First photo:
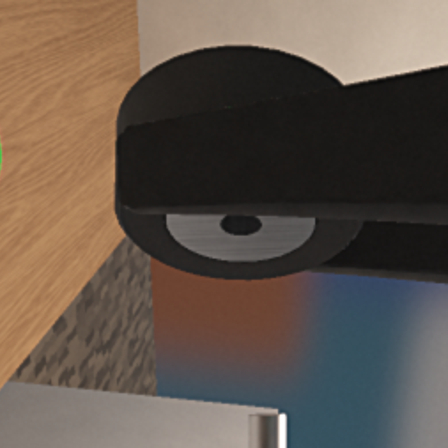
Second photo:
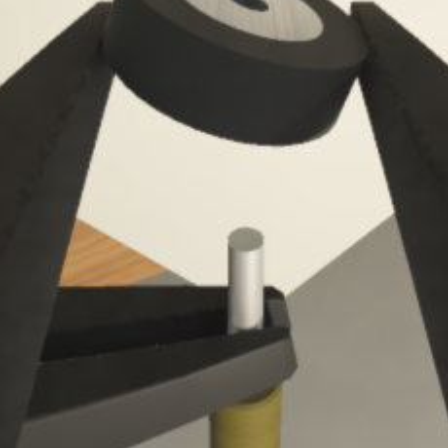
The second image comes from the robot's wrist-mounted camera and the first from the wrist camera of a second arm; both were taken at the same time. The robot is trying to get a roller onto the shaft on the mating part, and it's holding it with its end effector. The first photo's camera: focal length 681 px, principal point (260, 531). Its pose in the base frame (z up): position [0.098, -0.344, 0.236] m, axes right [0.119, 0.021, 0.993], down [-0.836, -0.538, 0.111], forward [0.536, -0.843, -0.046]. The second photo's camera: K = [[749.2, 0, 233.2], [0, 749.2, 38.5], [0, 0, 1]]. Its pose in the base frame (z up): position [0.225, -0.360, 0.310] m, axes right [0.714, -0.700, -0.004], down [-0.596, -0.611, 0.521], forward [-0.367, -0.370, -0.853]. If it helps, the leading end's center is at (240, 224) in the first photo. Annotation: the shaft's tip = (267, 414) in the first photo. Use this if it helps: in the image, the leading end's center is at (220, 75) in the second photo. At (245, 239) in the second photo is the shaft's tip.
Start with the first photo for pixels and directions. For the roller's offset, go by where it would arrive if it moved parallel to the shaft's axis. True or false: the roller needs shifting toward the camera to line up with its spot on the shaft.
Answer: False
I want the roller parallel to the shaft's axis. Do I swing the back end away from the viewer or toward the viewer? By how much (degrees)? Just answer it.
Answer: toward, 18.9 deg
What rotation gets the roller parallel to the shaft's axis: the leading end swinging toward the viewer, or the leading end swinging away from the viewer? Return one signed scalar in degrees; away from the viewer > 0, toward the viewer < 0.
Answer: +18.9
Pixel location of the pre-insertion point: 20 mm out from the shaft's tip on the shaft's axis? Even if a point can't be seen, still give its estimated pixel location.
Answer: (267, 272)
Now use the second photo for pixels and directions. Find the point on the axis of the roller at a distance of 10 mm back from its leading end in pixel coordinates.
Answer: (244, 11)
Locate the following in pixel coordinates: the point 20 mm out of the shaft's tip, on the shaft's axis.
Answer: (246, 124)
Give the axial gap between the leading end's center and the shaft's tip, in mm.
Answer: 26 mm
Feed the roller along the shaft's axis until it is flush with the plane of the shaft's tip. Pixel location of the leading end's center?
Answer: (222, 224)
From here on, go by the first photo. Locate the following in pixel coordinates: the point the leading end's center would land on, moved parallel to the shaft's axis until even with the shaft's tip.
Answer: (242, 416)
